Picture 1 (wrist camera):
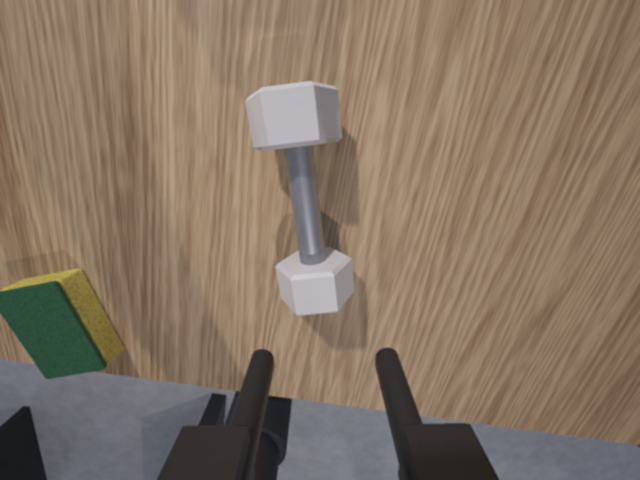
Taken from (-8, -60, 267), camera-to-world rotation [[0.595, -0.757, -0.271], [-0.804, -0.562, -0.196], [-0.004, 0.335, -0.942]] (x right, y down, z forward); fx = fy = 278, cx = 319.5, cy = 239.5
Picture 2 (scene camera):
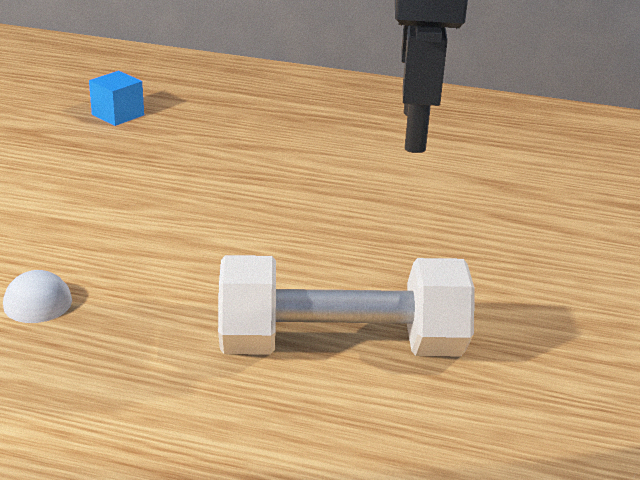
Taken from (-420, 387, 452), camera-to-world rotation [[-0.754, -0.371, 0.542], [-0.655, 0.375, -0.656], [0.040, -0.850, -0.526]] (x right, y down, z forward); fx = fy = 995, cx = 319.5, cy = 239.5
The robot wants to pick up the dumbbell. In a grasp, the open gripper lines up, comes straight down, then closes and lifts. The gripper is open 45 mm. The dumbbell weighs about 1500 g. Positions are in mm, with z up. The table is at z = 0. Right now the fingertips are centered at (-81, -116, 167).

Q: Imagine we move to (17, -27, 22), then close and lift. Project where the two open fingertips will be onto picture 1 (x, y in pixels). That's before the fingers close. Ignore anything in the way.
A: (278, 88) and (335, 87)

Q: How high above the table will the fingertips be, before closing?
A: 22 mm

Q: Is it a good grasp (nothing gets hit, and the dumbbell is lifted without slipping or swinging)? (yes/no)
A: no

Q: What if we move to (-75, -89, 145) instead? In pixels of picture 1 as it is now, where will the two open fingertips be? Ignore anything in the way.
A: (244, 292) and (334, 291)

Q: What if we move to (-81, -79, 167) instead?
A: (202, 318) and (308, 317)

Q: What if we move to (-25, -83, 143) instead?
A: (290, 206) and (390, 205)

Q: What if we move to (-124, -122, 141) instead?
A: (249, 377) and (326, 376)

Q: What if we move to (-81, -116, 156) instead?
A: (278, 342) and (371, 341)

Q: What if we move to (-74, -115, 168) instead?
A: (282, 349) and (385, 348)

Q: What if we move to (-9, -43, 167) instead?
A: (210, 111) and (347, 108)
